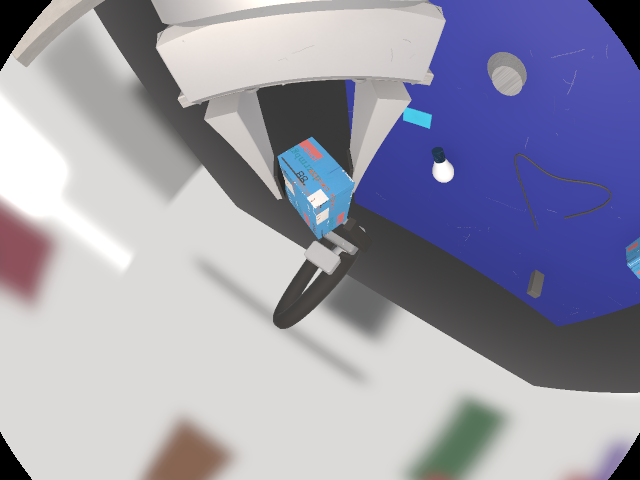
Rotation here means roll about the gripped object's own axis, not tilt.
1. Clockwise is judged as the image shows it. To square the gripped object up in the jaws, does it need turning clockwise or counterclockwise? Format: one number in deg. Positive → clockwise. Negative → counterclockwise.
31
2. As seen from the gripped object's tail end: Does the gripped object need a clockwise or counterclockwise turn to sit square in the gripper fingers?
Clockwise
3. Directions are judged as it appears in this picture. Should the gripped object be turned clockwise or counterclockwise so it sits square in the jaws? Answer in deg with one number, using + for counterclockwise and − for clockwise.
-31
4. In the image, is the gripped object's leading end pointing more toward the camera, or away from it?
Away
